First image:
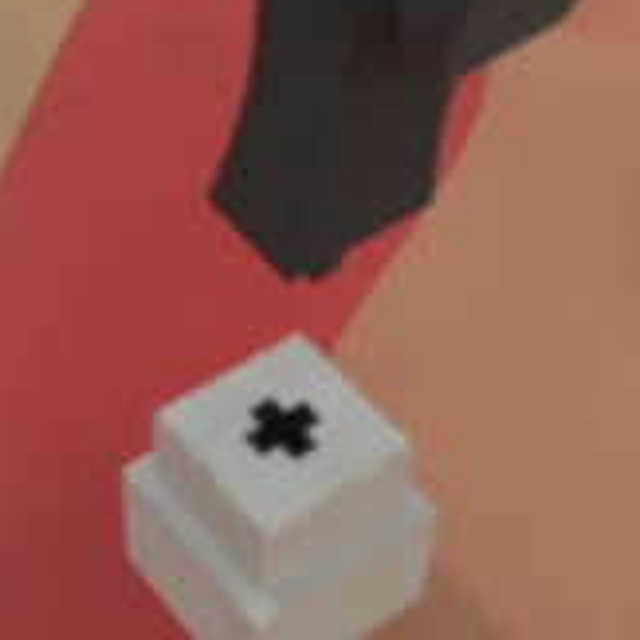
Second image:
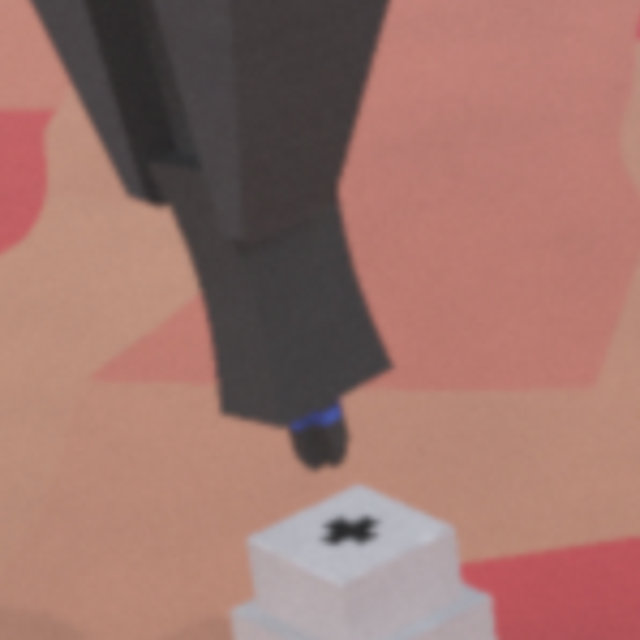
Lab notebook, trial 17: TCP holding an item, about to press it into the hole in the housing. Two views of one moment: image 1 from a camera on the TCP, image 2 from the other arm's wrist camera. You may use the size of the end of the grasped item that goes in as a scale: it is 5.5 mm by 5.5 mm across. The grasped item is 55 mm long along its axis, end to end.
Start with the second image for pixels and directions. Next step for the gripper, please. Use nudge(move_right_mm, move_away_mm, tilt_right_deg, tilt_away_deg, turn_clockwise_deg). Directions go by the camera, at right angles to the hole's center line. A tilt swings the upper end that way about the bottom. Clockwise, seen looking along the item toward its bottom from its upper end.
nudge(1.4, 7.1, 7, -4, 2)
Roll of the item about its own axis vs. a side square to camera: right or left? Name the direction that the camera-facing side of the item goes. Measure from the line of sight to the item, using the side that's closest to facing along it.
Right
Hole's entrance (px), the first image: [283, 428]
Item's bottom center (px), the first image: [303, 265]
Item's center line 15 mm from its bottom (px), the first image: [339, 128]
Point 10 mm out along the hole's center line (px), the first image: [288, 346]
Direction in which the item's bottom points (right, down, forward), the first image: [-0.12, 0.59, 0.80]
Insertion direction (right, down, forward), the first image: [-0.01, 0.65, 0.76]
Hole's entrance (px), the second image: [350, 530]
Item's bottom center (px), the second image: [326, 462]
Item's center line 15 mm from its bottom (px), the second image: [287, 315]
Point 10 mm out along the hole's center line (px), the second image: [338, 440]
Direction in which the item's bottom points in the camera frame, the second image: [0.19, 0.85, 0.49]
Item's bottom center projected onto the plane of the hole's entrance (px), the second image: [341, 566]
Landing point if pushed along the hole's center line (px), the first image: [296, 359]
